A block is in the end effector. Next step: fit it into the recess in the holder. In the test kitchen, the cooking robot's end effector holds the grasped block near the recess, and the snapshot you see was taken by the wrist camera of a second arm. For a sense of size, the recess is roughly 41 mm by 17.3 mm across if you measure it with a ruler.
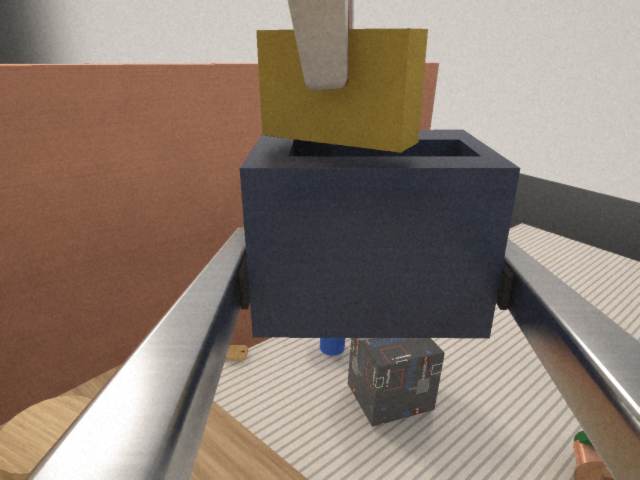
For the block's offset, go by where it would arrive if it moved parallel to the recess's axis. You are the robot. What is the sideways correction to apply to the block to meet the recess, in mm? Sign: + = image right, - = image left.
+9.8 mm

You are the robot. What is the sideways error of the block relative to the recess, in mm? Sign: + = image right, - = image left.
-9.8 mm

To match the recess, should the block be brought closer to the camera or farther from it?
Farther

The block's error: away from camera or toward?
Toward the camera.

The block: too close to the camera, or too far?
Too close
